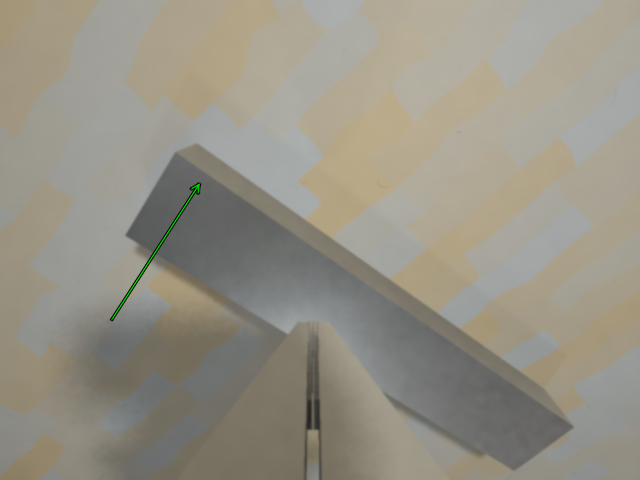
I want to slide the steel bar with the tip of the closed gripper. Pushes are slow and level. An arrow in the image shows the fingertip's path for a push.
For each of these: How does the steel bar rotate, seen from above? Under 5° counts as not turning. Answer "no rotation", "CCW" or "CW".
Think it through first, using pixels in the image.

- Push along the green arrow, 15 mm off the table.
Center of mass: (374, 326)
Path: (111, 319) to (199, 184)
Looking along the push, its line passes 95 mm left of the center of mass.
Pushing on the left turns it clockwise.
Answer: CW
